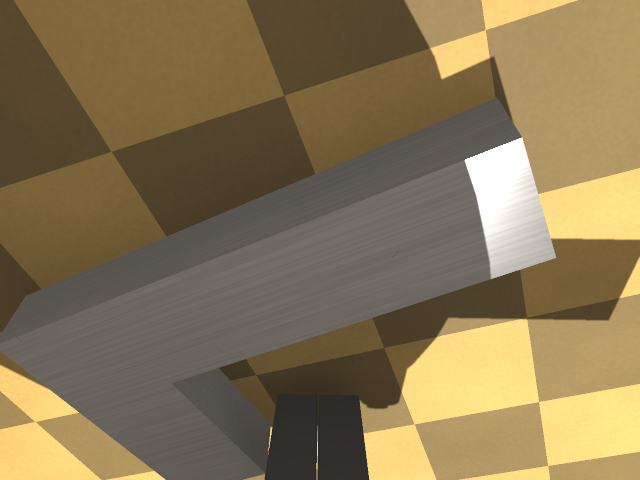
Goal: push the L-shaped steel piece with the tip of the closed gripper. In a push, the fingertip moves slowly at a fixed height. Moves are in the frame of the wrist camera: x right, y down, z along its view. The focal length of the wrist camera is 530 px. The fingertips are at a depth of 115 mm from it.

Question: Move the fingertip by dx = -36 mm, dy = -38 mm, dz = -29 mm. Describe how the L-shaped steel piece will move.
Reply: It slides, and turns clockwise by about 25° (seen from above).

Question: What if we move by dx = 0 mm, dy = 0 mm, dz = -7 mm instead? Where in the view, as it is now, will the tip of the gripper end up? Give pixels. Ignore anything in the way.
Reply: [317, 433]

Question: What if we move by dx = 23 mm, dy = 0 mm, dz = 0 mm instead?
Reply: [421, 421]
